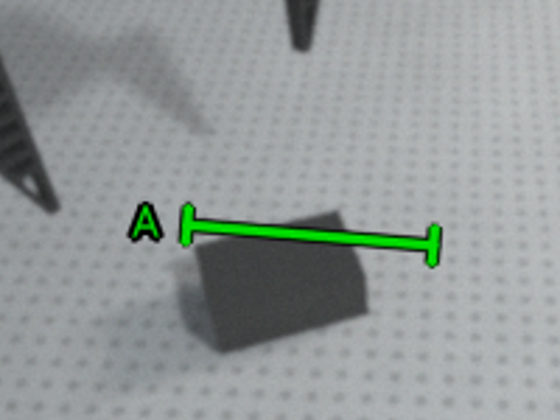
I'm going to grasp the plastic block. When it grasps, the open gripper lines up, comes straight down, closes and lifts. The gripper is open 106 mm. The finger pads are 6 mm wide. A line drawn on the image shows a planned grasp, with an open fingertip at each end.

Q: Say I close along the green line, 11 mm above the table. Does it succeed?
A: No
